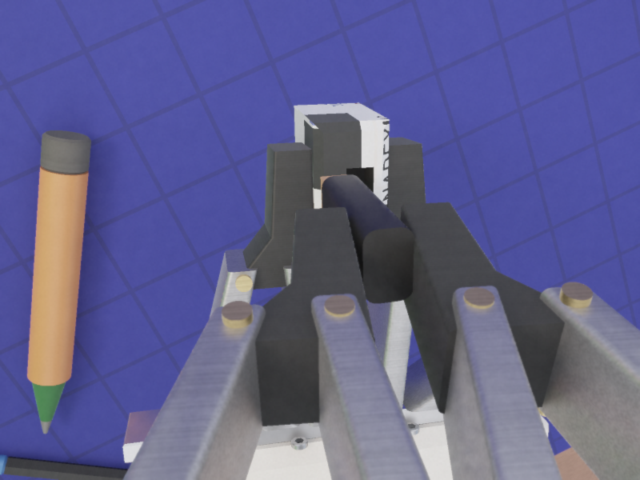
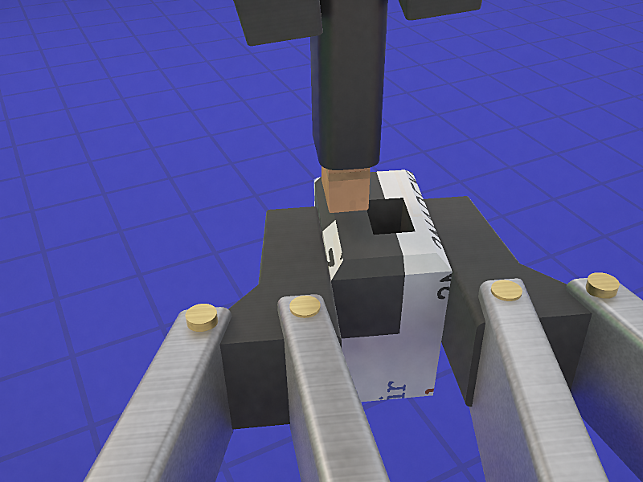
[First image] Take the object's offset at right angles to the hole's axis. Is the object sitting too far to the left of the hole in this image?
Yes
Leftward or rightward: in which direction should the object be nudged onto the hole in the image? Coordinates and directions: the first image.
Rightward
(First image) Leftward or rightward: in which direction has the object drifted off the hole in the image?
Leftward
